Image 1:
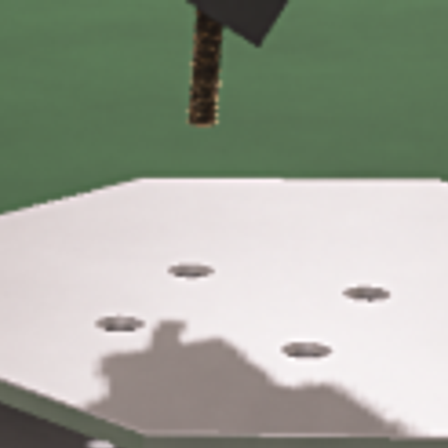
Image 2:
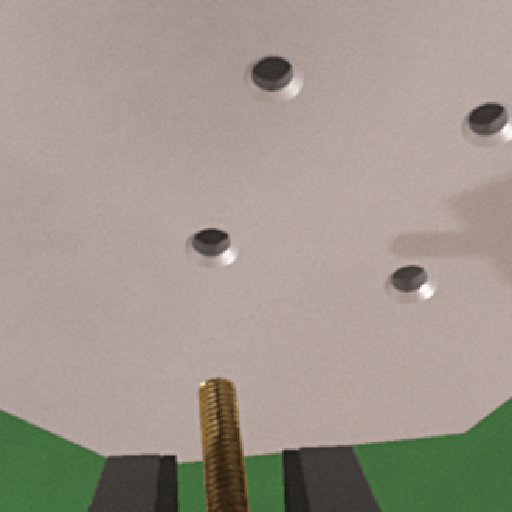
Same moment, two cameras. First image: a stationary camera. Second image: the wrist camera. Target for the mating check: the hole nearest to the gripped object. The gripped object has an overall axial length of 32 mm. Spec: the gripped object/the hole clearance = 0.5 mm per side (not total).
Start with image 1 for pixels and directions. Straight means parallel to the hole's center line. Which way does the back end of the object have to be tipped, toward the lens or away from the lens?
Away from the lens

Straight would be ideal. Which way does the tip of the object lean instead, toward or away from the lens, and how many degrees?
Away from the lens, 3°

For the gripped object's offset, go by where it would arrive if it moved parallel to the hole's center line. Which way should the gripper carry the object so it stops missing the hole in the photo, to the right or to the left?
It should carry it to the left.

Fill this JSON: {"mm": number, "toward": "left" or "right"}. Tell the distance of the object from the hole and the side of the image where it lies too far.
{"mm": 0.7, "toward": "right"}
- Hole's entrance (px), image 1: [190, 270]
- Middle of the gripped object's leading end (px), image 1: [201, 123]
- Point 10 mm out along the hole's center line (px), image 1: [193, 222]
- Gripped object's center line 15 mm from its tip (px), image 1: [207, 46]
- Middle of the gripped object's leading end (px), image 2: [216, 389]
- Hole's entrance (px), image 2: [211, 248]
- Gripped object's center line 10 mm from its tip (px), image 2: [222, 447]
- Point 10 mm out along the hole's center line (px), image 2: [213, 291]
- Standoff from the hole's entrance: 30.1 mm
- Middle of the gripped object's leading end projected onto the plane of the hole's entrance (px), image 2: [212, 245]
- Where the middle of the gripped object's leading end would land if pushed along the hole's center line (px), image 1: [194, 271]
